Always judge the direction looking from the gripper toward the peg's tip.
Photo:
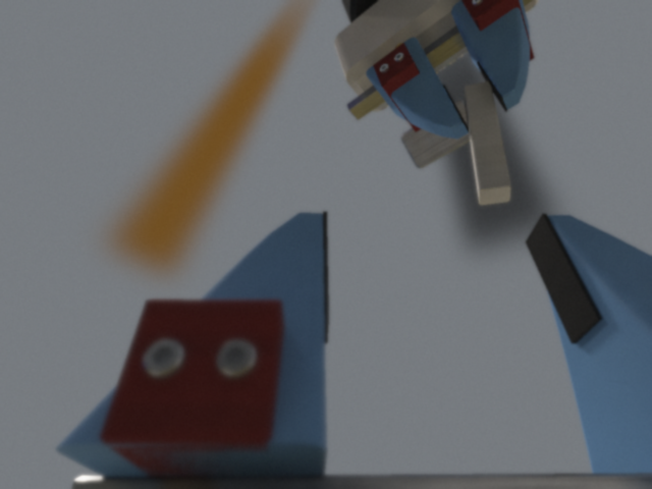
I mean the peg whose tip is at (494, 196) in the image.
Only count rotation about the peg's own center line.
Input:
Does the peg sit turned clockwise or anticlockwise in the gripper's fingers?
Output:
anticlockwise

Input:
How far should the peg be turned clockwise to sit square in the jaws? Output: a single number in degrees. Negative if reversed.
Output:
17
